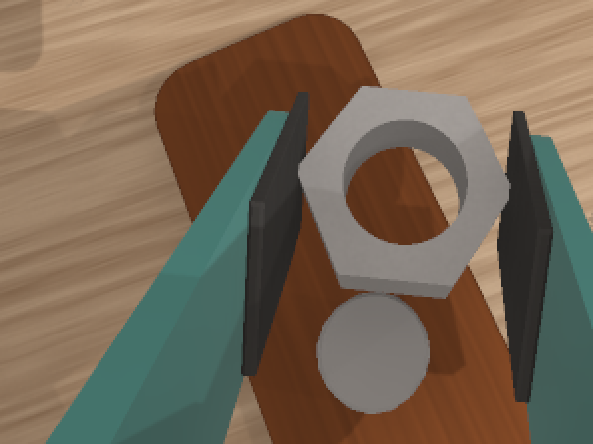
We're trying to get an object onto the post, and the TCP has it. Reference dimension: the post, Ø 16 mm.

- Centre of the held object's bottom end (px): [402, 202]
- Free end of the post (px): [373, 350]
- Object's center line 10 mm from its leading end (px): [404, 186]
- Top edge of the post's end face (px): [374, 295]
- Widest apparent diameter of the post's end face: 113 px
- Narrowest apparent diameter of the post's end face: 103 px
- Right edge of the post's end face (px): [425, 350]
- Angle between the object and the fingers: 41°

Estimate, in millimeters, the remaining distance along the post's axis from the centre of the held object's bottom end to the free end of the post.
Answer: Unclear from nearly end-on: probably 0 to 13 mm. A look from the side would help.
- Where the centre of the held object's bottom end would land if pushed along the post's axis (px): [402, 203]

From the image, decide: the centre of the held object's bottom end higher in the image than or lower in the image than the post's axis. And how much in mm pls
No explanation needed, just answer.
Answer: 20 mm higher

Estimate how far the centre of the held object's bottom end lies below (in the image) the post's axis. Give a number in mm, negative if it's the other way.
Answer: -20

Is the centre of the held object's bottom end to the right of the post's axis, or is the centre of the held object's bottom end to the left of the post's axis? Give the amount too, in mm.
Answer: 4 mm right

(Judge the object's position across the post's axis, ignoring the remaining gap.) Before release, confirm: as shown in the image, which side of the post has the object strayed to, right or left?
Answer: Right

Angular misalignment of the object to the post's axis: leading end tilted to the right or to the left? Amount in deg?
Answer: 1° left
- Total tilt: 2°
